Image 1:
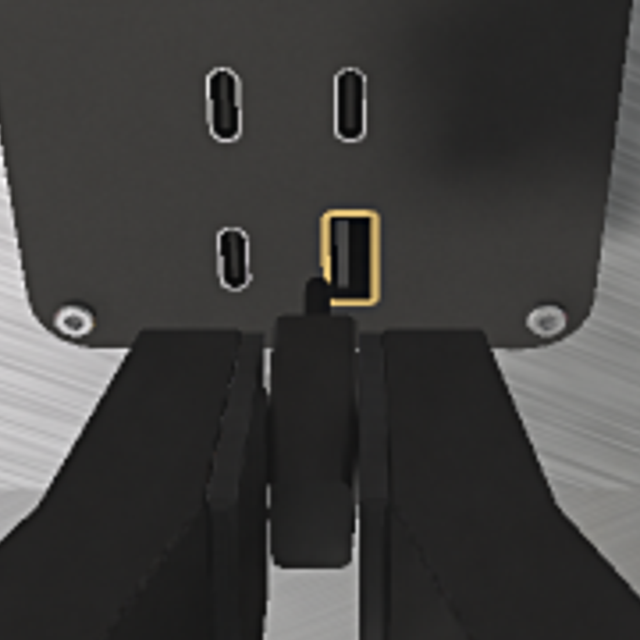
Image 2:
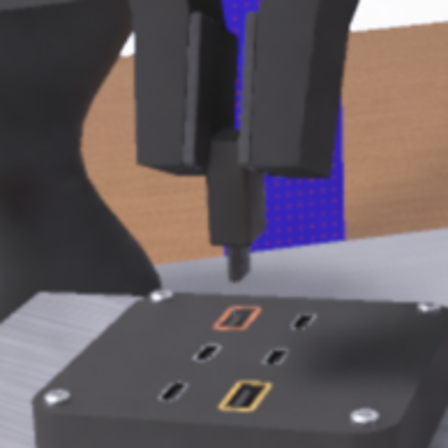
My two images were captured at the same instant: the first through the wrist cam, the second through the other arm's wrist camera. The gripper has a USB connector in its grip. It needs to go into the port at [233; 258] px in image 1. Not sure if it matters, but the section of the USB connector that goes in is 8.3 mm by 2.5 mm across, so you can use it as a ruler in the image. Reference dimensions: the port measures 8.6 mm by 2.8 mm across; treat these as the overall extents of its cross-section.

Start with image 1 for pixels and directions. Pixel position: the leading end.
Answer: (318, 307)

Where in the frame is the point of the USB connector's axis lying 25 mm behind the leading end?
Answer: (310, 523)

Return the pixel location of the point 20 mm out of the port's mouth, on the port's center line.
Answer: (216, 389)

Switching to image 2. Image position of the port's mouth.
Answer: (173, 391)

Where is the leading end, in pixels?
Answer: (239, 276)

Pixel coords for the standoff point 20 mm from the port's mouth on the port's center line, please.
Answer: (167, 283)

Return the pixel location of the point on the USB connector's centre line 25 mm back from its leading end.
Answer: (233, 136)

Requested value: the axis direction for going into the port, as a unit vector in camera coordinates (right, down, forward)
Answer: [0.07, 0.93, 0.35]

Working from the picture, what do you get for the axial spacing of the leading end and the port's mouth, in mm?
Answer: 18.8 mm

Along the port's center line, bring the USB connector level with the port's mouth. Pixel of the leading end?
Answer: (243, 376)

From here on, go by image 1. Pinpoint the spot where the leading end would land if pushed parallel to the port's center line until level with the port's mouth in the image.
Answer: (323, 190)

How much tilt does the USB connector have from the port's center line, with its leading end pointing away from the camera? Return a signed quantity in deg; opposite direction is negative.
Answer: 0

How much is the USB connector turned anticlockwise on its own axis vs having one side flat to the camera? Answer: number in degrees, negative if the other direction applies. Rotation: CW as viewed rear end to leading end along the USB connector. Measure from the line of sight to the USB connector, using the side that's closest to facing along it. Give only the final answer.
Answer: 2

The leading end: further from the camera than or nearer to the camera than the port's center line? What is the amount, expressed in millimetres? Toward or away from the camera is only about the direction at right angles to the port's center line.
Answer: nearer, 10.7 mm

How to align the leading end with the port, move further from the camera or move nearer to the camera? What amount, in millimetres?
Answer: further, 10.7 mm
